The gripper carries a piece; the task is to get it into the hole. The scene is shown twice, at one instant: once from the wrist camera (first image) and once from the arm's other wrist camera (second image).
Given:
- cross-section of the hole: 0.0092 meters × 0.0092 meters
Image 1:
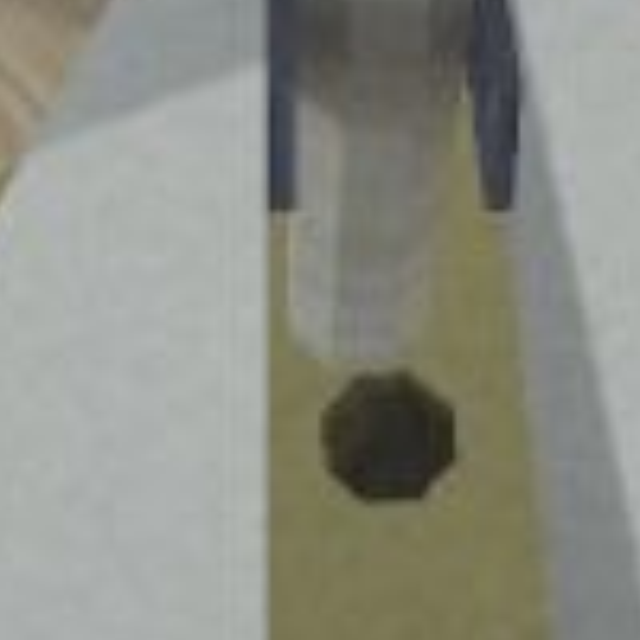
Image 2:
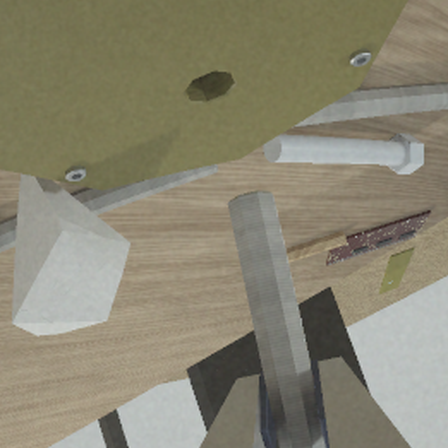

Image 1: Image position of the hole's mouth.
(387, 436)

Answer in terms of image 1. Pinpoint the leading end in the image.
(355, 309)

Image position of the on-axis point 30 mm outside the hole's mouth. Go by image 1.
(340, 322)

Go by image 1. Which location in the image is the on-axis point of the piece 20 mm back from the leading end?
(367, 165)

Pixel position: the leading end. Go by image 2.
(250, 197)

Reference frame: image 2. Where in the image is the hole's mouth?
(210, 88)

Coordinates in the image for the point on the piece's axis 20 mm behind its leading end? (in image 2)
(274, 306)

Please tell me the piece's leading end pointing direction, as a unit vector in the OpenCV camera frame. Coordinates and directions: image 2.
[-0.21, -0.97, 0.09]

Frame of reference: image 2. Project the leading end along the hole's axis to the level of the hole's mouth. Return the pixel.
(212, 95)

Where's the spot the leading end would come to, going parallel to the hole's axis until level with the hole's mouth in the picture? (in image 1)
(389, 397)

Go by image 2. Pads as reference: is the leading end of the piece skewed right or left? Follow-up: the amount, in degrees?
0°

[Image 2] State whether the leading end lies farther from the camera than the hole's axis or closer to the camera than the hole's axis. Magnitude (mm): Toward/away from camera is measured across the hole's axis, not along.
2.8 mm farther

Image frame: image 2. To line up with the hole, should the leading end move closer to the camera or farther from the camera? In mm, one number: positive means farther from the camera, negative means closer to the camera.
-2.8

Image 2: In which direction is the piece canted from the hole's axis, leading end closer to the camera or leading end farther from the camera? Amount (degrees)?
7° closer

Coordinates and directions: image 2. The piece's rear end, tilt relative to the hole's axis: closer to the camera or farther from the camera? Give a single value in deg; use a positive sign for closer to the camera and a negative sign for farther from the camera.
-7

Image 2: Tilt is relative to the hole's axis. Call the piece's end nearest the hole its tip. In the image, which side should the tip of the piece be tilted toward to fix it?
Left

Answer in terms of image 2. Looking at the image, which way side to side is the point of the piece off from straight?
Right

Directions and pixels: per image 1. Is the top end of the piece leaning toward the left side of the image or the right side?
Right side

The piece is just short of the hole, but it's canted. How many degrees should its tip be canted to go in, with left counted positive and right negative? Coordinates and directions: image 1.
-8°
